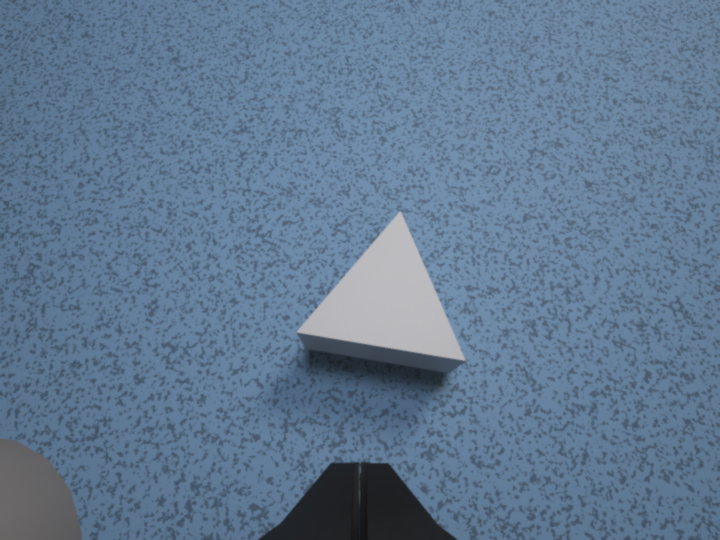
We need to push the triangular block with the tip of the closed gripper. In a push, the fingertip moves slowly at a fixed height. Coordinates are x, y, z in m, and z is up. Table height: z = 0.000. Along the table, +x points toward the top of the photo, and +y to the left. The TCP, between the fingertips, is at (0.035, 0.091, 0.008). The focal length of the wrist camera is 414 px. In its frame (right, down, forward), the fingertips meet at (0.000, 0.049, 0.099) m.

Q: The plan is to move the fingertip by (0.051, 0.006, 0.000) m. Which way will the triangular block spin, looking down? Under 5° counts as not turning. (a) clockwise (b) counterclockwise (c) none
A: a

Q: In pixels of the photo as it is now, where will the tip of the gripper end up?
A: (337, 277)

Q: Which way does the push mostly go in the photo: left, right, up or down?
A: up

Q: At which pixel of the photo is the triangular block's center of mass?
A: (385, 308)

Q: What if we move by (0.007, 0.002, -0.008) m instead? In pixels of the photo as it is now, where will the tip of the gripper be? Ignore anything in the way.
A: (353, 443)

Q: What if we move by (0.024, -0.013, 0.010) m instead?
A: (413, 366)
